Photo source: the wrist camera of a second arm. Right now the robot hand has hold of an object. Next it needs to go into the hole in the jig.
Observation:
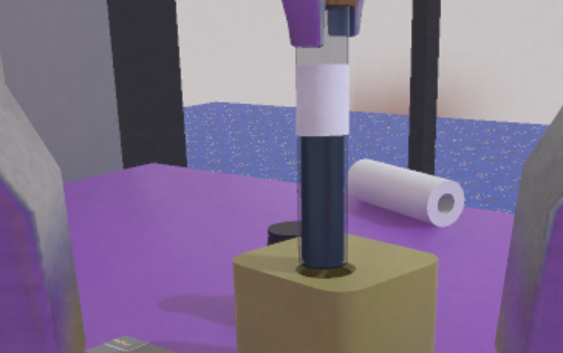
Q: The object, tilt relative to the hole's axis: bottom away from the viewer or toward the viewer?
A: Toward
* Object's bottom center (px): (323, 264)
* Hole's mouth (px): (325, 269)
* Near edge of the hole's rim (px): (325, 277)
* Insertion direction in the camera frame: [0.04, 0.92, 0.38]
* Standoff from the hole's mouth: 1.0 mm
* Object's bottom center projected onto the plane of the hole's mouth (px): (323, 267)
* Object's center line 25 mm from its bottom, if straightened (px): (322, 196)
